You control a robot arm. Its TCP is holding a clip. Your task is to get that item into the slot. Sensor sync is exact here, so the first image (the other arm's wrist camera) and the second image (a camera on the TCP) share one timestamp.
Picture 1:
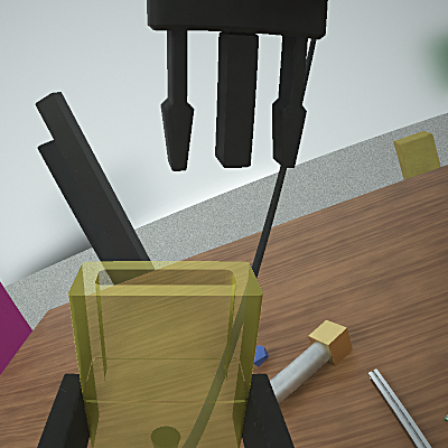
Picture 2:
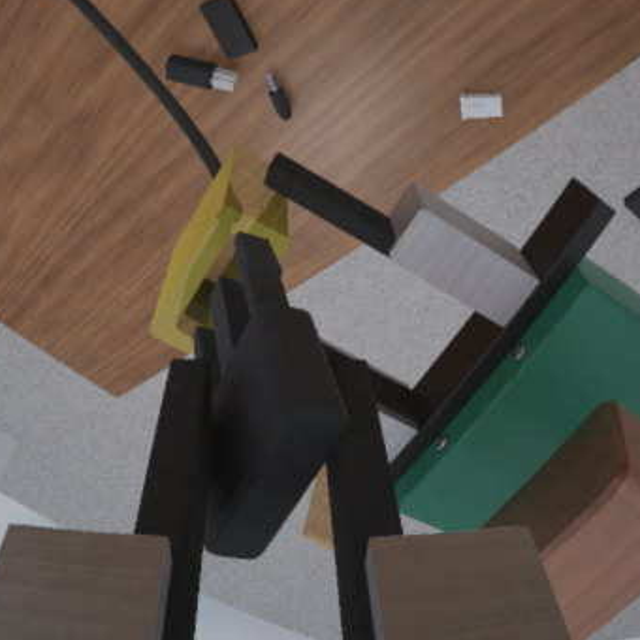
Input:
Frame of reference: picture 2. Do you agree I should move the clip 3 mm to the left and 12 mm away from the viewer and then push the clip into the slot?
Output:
Not yet. Swing the clip's rear end 10° to the left and 5° toward the viewer, pivoting on its tip. Turn it 8° clockwise, as seen from its rear end. Then make that move, and push it straight in.
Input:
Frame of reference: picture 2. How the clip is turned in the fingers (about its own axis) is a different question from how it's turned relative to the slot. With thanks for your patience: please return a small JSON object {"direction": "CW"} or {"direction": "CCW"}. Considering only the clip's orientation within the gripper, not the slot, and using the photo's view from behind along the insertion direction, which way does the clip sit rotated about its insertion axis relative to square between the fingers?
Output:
{"direction": "CW"}
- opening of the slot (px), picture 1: (165,276)
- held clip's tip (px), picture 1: (232,163)
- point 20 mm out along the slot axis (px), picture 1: (165,178)
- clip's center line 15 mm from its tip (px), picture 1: (236,85)
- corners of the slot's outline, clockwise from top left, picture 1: (99,269), (231,269), (237,285), (94,285)
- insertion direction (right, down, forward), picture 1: [0.00, 0.90, 0.43]
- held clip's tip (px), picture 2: (229,289)
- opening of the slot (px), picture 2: (216,289)
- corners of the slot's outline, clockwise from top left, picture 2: (232,230), (263,247), (202,342), (173,328)
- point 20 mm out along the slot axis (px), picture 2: (209,337)
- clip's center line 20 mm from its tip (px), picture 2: (243,360)
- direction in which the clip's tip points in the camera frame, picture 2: [-0.17, -0.46, 0.87]
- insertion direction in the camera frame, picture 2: [-0.01, -0.37, 0.93]
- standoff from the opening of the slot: 23 mm
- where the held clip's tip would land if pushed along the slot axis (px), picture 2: (235,239)
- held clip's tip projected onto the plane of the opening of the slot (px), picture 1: (226,272)
